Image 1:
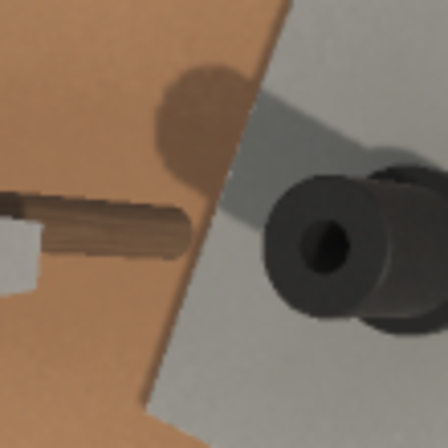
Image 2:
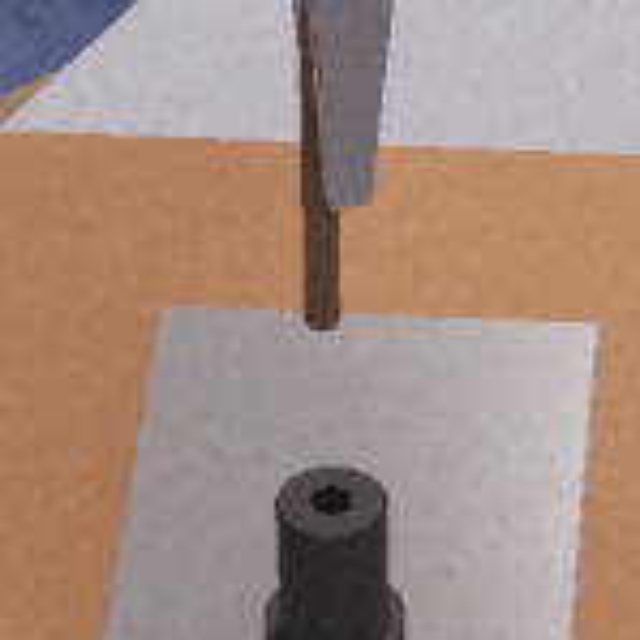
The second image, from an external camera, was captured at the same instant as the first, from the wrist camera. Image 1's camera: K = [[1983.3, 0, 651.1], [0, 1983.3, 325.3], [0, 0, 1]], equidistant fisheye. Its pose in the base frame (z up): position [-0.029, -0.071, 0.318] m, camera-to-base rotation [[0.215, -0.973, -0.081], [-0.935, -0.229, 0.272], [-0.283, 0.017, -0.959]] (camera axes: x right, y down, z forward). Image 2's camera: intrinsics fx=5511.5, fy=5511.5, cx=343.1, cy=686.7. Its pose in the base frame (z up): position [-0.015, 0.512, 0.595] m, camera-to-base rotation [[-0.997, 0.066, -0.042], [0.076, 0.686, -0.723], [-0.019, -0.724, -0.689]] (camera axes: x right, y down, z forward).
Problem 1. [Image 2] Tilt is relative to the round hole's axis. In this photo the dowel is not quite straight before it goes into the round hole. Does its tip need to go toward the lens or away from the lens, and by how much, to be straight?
Toward the lens, 6°
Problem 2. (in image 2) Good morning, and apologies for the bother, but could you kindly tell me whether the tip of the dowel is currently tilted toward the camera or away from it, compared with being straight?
Away
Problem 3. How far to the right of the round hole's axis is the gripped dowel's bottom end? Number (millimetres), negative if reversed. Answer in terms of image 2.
-0.5
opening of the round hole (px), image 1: (324, 246)
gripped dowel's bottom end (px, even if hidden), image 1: (174, 233)
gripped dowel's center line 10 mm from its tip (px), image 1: (99, 228)
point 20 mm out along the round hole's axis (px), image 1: (223, 242)
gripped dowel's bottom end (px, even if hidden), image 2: (322, 321)
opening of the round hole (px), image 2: (331, 500)
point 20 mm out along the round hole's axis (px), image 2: (328, 375)
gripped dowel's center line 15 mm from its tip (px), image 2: (320, 230)
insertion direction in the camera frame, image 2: [0.02, 0.72, 0.69]
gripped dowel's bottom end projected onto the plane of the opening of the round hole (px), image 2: (327, 500)
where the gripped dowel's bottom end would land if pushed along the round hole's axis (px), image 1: (325, 241)
